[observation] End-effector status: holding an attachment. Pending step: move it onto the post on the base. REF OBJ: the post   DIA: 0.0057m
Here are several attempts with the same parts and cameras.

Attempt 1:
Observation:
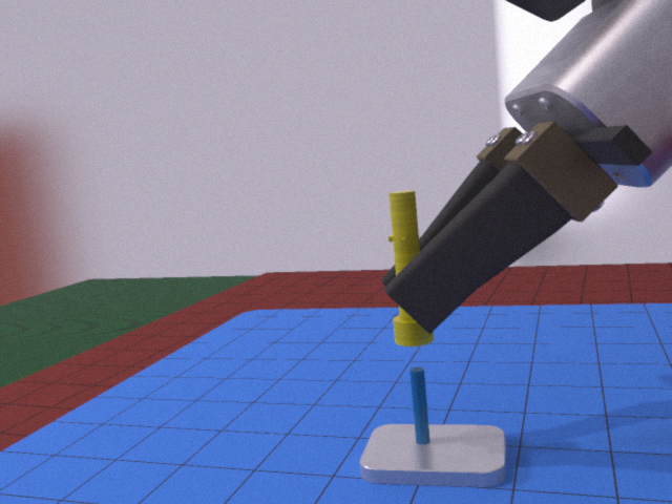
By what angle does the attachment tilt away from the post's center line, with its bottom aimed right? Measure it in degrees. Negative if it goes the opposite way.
0

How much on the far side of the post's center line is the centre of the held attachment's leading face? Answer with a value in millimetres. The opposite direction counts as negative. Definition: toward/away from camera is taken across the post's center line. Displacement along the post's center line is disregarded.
0.0

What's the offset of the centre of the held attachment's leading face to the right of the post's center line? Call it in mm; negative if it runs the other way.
0.0

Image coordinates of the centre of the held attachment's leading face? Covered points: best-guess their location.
[414, 341]

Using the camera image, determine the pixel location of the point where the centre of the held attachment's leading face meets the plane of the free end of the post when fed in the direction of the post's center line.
[416, 369]

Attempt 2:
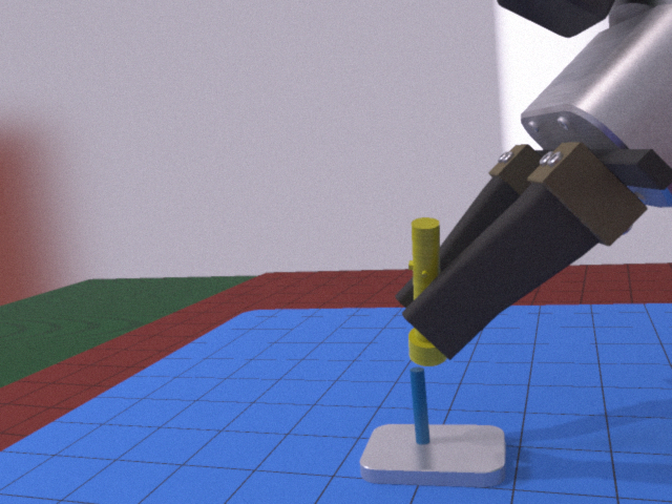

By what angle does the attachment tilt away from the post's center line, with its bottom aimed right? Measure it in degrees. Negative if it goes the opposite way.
-2

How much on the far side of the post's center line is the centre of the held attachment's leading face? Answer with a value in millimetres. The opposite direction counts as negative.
2.3

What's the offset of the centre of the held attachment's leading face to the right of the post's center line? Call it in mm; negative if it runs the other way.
4.9

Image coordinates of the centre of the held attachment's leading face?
[428, 354]

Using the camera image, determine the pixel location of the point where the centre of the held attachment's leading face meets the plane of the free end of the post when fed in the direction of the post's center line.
[429, 366]

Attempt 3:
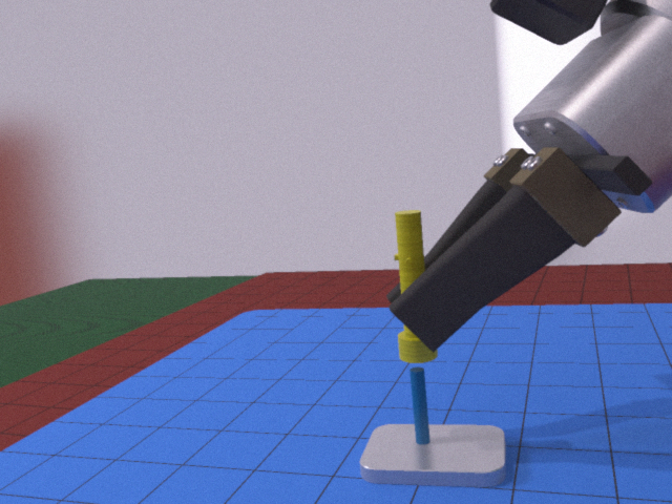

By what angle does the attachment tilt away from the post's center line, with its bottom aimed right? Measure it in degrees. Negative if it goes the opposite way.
0

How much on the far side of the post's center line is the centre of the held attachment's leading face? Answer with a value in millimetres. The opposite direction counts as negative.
4.4

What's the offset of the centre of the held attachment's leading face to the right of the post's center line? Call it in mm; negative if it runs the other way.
1.1

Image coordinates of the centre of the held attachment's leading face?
[418, 356]

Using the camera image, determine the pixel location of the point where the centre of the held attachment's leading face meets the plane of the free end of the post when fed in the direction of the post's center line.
[419, 365]

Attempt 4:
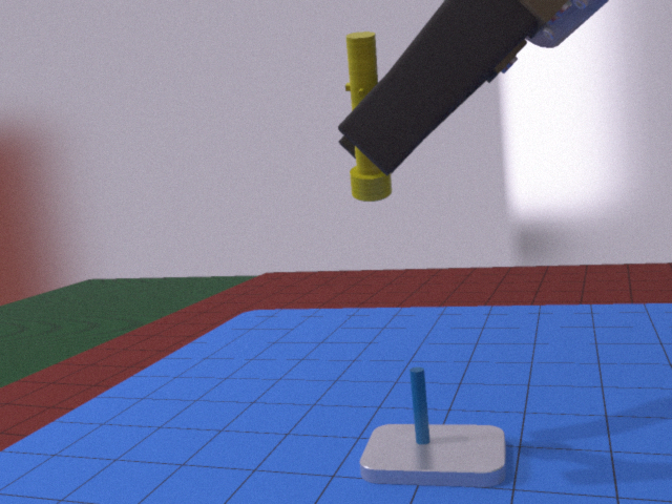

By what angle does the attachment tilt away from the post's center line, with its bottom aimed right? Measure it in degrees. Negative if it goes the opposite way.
-2

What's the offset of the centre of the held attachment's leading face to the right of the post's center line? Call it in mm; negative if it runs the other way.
-11.2

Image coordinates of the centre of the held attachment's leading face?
[371, 193]

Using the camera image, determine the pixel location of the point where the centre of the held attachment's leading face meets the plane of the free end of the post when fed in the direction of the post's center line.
[388, 371]

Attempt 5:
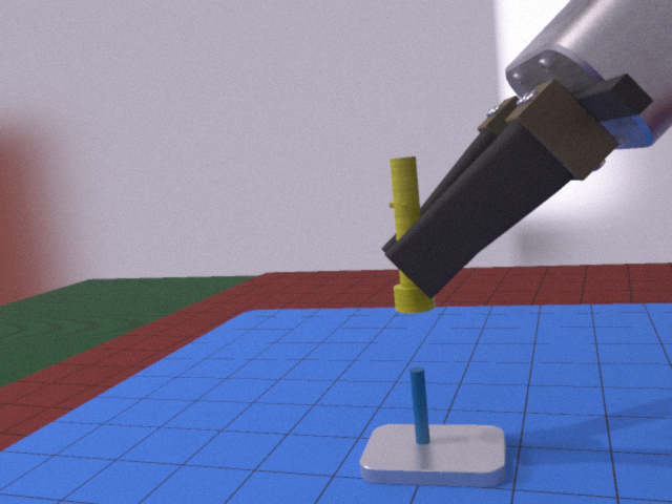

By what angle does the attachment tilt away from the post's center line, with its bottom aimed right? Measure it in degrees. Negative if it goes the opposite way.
0

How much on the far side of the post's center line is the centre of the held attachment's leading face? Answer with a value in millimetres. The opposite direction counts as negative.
0.2

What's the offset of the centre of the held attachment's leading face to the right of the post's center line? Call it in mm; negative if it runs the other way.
1.4

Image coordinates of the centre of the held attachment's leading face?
[415, 309]

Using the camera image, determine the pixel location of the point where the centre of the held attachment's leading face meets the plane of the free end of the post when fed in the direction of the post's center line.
[420, 369]

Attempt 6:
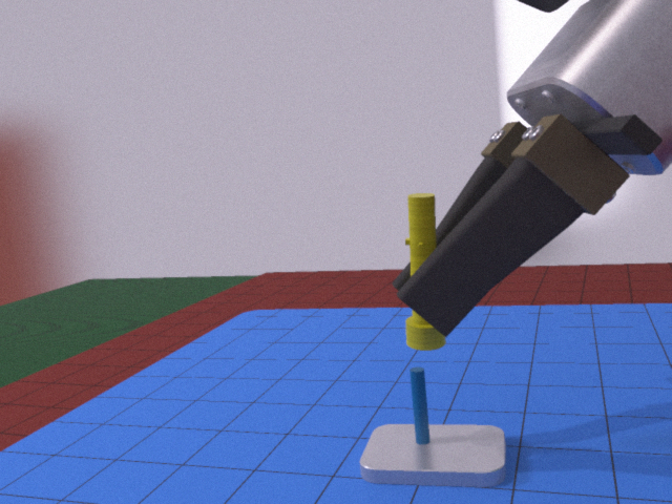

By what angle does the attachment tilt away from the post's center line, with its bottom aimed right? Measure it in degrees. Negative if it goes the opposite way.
-2

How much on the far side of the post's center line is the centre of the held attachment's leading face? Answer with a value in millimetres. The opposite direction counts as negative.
-0.4

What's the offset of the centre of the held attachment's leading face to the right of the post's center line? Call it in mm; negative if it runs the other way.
4.4

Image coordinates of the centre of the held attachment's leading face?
[426, 343]

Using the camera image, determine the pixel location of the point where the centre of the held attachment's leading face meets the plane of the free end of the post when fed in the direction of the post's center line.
[428, 369]

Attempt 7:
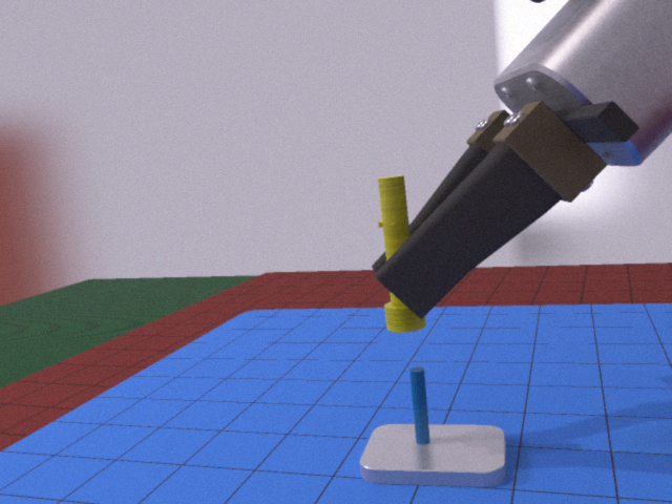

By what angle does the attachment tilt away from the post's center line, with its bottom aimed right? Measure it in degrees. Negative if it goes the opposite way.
1

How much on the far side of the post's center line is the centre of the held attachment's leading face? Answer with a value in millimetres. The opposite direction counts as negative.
-0.9

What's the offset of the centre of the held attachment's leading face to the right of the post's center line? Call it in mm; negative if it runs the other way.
-2.6

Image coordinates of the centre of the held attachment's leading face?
[406, 327]

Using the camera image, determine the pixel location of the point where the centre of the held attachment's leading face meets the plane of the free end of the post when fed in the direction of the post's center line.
[410, 370]

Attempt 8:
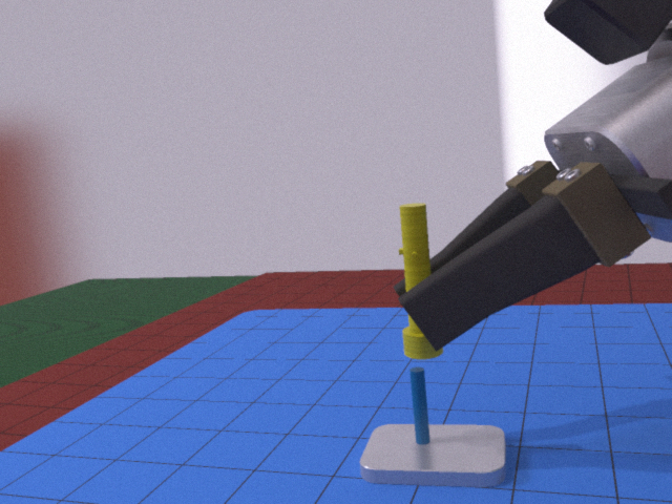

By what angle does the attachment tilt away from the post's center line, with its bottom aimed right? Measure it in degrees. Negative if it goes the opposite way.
0

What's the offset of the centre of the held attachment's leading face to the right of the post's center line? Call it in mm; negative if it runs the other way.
3.2

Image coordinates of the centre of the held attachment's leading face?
[423, 352]

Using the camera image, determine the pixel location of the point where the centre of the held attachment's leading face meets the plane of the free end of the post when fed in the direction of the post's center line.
[425, 368]
